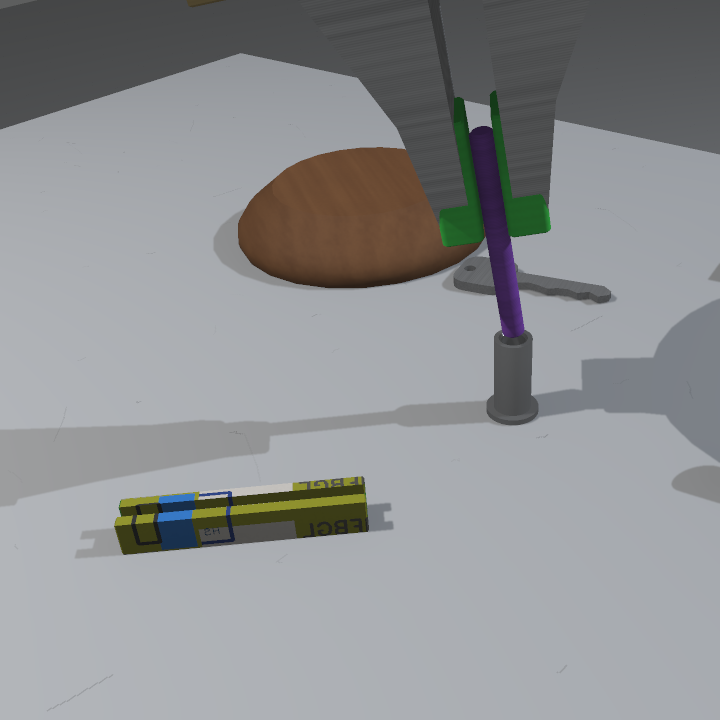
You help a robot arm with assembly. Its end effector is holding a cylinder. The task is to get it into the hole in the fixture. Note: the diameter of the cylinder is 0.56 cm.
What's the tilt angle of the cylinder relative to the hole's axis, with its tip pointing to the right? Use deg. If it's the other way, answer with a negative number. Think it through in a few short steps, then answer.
Tip at (513, 332)
50 mm back along its center line: (485, 158)
If it were straight, that would be at (516, 144)
The difference has a component of 30.6 px to the left
At about 4.51 px/mm, that's 30.6 / 4.51 = 6.8 mm
Its upper end leans asin(6.8 / 50) = 8° that way, so its tip points to the right
Final answer: 8
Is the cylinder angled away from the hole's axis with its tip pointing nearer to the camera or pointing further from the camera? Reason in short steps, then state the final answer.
If it were straight, the cylinder would be seen about 58° from end-on
It's seen about 52° from end-on
Its upper end leans 58 - 52 = 6° nearer to the camera, so its tip points further from the camera
Final answer: Further
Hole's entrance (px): (513, 337)
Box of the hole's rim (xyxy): [501, 331, 525, 344]
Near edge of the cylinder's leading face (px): (513, 337)
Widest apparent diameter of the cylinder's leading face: 17 px
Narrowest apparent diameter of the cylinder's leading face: 10 px
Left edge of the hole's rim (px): (501, 337)
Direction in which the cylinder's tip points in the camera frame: [0.23, 0.76, 0.61]
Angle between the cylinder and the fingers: 0°
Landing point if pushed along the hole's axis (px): (513, 337)
